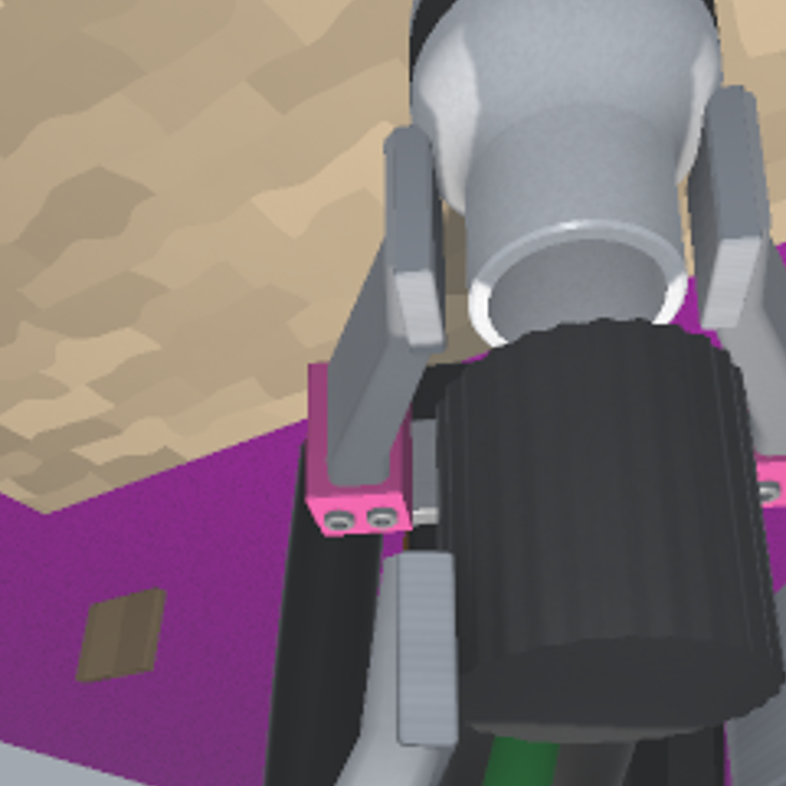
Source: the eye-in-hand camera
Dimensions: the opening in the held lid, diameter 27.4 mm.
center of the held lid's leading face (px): (586, 416)
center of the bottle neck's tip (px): (576, 302)
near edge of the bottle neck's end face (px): (570, 229)
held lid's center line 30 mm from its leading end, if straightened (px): (605, 684)
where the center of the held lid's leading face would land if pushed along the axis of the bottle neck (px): (574, 247)
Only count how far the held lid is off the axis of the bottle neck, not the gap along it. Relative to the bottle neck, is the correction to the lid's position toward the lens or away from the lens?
Away from the lens
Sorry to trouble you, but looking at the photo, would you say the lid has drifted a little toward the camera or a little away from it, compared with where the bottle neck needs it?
toward
